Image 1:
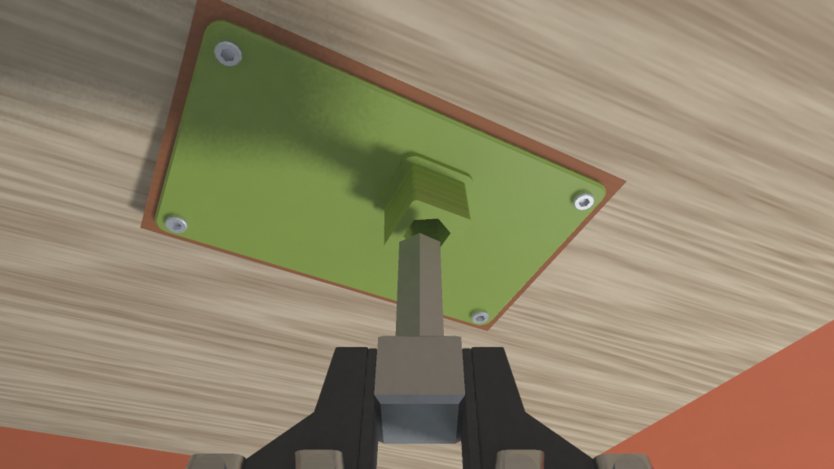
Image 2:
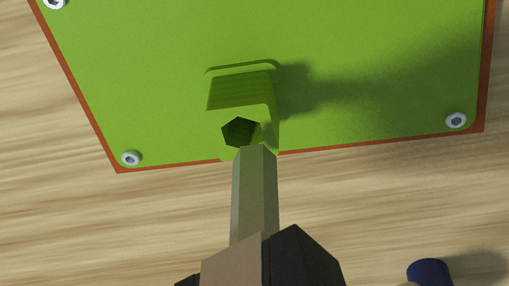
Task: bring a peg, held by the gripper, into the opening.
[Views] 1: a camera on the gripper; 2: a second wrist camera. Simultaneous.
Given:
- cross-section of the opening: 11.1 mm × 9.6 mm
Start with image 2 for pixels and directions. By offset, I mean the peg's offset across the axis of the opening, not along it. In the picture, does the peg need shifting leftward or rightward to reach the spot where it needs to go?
It needs shifting leftward.
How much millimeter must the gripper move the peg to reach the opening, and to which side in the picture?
3.3 mm to the left
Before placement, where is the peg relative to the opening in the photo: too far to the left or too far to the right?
It's too far to the right.
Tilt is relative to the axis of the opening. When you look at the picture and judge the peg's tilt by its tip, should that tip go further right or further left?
The tip should go further right.
